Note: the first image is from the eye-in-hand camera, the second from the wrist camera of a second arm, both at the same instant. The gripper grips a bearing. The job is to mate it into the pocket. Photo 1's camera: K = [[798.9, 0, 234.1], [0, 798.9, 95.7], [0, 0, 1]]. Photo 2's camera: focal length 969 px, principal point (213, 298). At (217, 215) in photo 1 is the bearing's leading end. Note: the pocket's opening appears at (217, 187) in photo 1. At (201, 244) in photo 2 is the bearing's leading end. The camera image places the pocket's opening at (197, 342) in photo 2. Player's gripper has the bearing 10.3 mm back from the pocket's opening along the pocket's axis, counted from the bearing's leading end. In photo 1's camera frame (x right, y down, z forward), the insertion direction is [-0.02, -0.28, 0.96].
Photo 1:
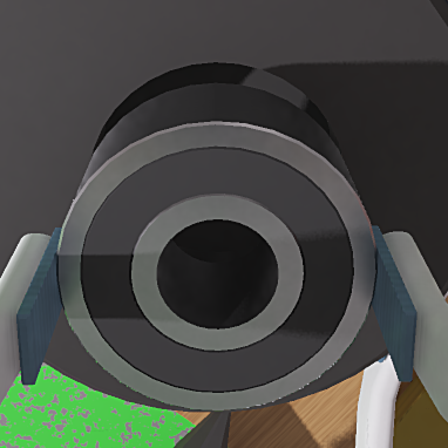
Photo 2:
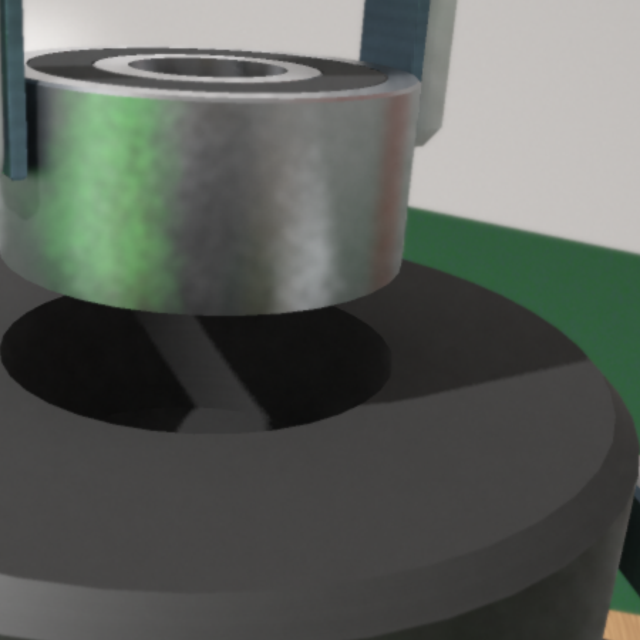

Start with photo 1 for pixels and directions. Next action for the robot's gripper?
It's lined up and straight, so slide it straight in.
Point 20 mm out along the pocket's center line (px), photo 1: (217, 247)
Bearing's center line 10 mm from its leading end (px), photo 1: (217, 248)
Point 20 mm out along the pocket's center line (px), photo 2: (205, 145)
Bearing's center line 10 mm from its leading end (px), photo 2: (205, 142)
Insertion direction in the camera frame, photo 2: [-0.04, 0.94, 0.34]
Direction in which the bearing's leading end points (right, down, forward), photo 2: [-0.04, 0.94, 0.34]
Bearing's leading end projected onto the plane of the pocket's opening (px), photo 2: (197, 342)
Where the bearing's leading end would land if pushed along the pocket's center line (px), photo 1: (217, 187)
